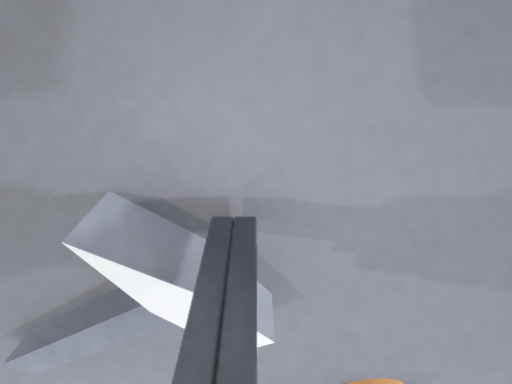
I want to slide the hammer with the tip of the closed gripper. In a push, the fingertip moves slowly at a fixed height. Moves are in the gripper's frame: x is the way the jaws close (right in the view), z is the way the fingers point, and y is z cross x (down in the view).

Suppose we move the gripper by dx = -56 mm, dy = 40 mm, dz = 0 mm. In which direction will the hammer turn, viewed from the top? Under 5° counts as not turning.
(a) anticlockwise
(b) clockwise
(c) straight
a

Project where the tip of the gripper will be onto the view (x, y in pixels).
(141, 282)

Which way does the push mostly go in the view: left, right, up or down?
left

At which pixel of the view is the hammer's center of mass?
(192, 294)

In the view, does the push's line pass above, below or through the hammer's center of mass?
Above it
